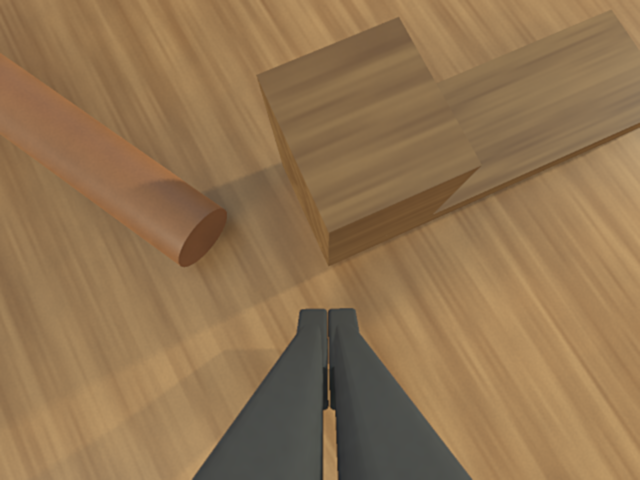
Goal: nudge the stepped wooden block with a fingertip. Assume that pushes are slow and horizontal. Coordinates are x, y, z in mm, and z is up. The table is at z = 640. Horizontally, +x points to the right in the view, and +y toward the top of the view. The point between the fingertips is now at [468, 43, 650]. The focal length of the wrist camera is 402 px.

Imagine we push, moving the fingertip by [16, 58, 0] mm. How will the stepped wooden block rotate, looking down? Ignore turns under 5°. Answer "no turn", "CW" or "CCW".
CW
